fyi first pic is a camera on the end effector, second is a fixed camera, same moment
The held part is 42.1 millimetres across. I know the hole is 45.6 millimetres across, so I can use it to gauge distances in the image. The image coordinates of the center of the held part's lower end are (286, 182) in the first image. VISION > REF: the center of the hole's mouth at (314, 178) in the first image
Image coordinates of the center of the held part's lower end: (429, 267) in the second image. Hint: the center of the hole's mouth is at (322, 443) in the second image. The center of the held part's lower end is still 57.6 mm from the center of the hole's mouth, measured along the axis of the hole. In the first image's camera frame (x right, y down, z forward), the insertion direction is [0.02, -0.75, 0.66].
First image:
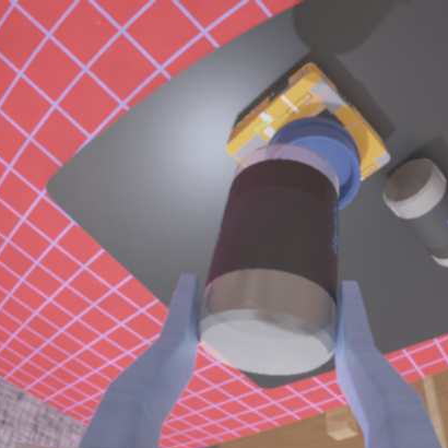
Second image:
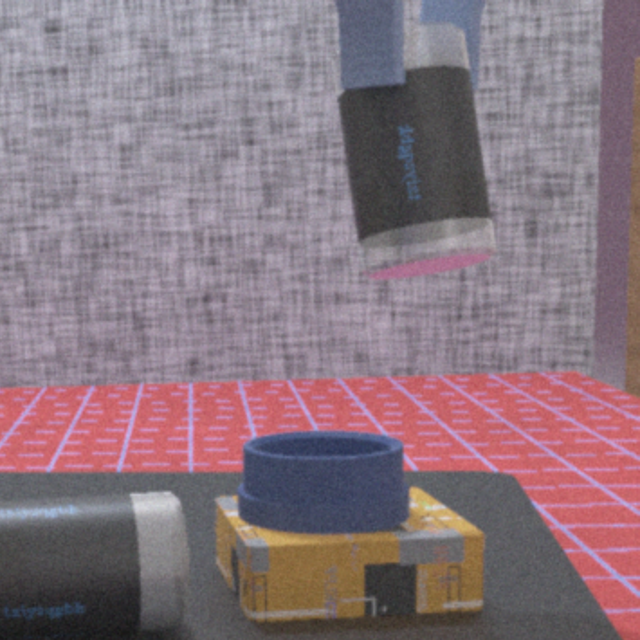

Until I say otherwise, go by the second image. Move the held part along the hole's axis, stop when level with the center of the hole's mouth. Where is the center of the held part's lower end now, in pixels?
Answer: (428, 443)
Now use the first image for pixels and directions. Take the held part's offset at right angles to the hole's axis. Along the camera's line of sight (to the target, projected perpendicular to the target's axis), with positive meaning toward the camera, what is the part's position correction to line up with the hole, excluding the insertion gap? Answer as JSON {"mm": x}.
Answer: {"mm": -31.6}
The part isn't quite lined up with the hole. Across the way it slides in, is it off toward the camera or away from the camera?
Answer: toward
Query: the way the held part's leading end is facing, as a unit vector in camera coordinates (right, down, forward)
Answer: [0.11, -0.87, 0.49]
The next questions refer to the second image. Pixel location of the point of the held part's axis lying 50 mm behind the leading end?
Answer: (406, 114)
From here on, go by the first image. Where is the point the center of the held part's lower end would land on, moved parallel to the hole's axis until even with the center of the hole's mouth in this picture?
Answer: (285, 129)
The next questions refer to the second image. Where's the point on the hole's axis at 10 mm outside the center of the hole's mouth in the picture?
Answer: (321, 413)
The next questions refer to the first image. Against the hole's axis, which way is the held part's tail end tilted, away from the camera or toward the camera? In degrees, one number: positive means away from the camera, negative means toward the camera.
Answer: 11
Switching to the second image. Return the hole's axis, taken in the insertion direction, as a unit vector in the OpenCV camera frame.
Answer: [0.04, 0.99, 0.17]
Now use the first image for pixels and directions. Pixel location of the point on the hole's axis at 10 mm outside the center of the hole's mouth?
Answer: (315, 187)
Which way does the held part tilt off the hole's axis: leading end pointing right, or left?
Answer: Right
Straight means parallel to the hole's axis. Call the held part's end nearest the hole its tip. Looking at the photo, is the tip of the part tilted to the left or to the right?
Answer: To the right.
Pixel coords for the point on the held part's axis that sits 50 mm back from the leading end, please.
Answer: (272, 285)
